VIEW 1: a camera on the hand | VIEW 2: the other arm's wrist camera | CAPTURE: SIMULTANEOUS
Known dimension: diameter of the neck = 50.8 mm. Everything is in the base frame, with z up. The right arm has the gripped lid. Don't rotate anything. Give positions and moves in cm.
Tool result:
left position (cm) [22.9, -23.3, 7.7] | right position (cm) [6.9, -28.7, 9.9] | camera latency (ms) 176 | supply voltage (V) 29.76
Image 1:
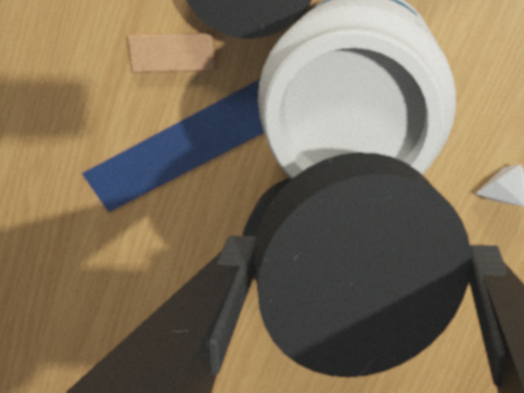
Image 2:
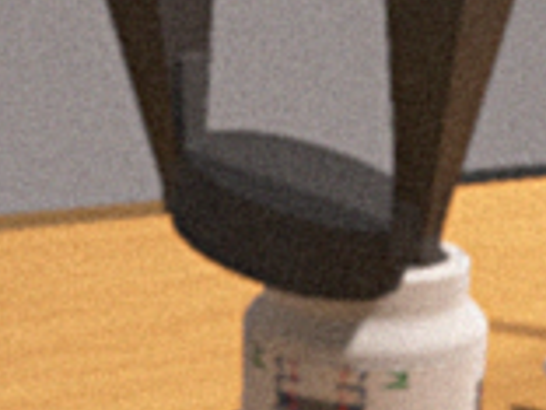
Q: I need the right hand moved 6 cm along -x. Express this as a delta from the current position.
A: [-6.0, 0.0, 0.0]
